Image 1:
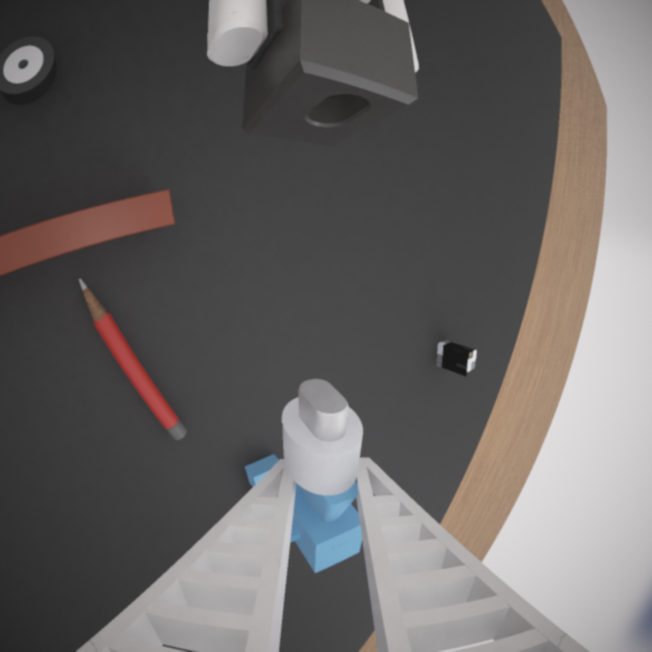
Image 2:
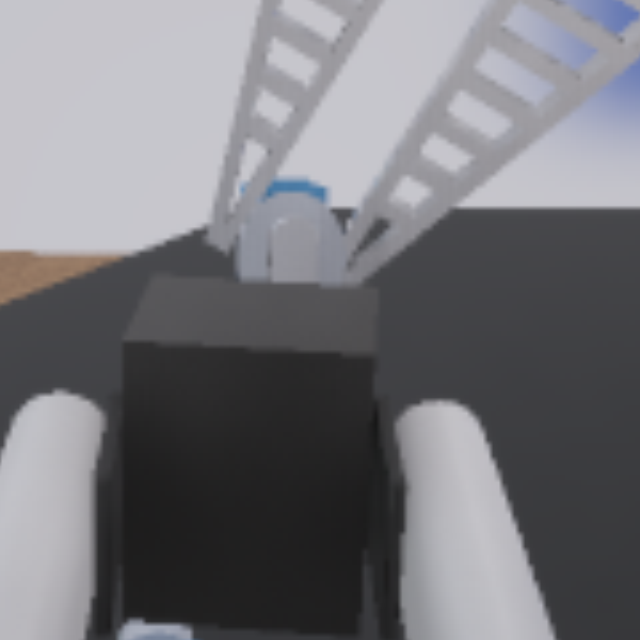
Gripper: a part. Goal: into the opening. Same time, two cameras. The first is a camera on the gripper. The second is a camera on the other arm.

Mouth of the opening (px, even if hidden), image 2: (250, 377)
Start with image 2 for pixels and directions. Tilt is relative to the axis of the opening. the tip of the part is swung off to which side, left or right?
right
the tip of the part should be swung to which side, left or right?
left
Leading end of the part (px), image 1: (322, 395)
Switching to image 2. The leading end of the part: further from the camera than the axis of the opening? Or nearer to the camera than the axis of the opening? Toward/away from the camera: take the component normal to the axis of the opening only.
Further
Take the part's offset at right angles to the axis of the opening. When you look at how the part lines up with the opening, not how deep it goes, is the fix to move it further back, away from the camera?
No
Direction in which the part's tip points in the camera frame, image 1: [0.03, -0.91, -0.42]
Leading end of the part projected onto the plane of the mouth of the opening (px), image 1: (319, 119)
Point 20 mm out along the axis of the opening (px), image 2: (263, 324)
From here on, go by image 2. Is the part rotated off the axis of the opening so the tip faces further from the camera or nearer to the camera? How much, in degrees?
Nearer, 17.3 deg
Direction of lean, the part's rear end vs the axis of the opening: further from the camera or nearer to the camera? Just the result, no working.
Further
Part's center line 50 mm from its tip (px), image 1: (318, 514)
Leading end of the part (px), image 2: (294, 260)
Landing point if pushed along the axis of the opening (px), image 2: (261, 416)
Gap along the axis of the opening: 66.8 mm
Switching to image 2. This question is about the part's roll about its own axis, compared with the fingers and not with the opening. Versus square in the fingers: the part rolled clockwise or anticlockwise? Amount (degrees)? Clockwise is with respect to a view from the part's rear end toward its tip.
Clockwise, 28.8 deg
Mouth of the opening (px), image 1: (336, 112)
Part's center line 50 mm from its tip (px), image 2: (281, 253)
